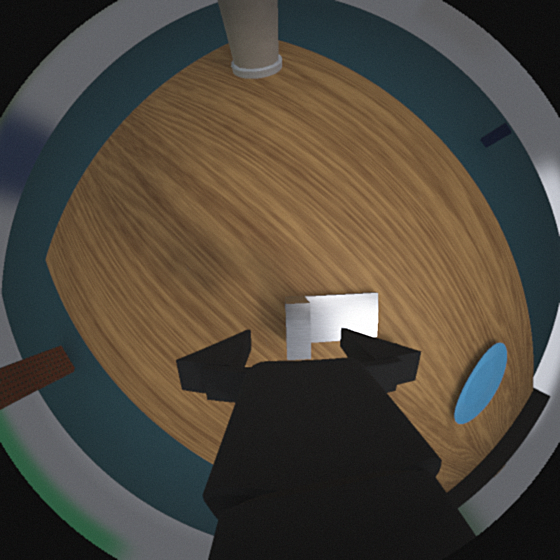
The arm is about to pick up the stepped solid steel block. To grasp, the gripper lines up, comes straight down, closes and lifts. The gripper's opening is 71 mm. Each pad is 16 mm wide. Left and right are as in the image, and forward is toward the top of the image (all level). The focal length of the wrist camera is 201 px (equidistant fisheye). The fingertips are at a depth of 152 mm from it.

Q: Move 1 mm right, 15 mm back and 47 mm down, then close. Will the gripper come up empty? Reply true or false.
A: false

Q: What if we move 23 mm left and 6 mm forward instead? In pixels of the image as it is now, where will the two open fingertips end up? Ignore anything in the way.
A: (222, 330) and (312, 330)

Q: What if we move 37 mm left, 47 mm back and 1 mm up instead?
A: (212, 385) and (293, 389)
